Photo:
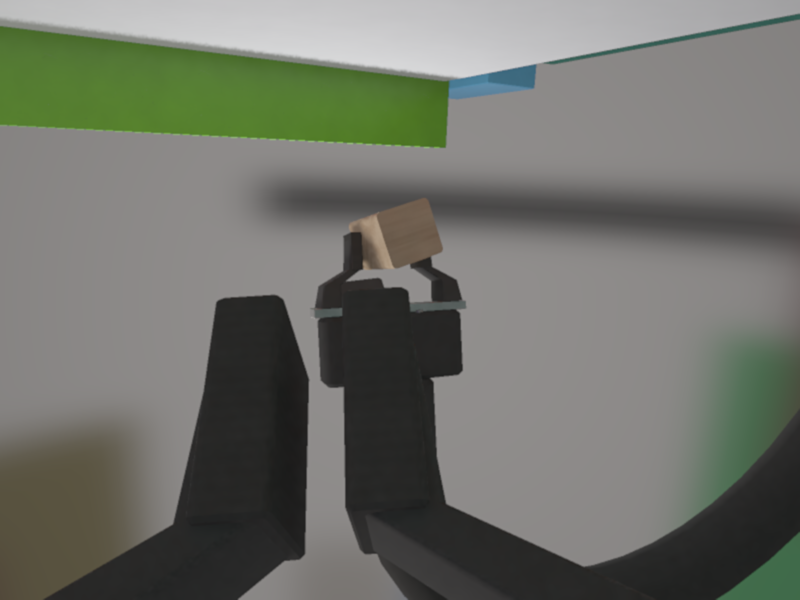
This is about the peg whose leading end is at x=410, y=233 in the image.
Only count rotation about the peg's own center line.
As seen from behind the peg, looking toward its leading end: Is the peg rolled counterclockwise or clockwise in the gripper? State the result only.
clockwise
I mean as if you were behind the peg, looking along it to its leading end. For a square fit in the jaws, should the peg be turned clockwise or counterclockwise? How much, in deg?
counterclockwise, 17 degrees
